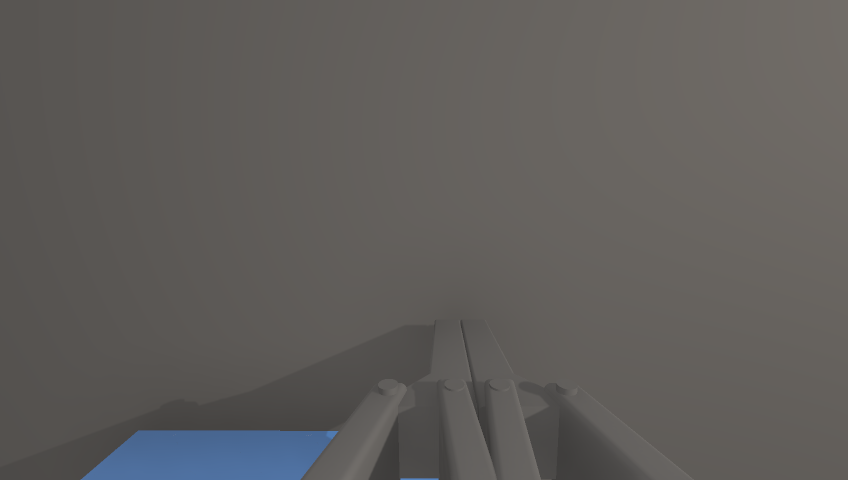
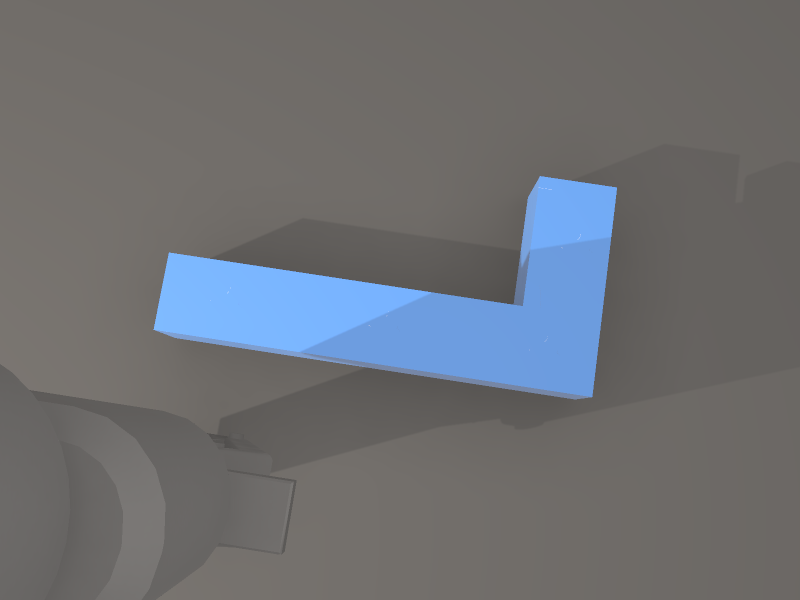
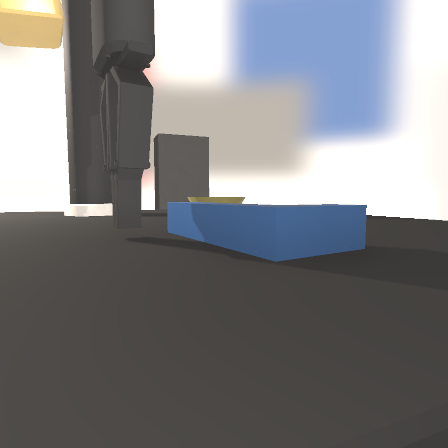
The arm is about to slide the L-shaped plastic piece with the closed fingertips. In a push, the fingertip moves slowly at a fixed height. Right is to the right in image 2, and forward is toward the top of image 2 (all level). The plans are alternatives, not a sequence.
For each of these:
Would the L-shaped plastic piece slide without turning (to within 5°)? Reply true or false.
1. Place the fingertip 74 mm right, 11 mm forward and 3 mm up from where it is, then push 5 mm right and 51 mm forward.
true
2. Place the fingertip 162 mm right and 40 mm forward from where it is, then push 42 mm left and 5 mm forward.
true
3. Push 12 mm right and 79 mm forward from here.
false
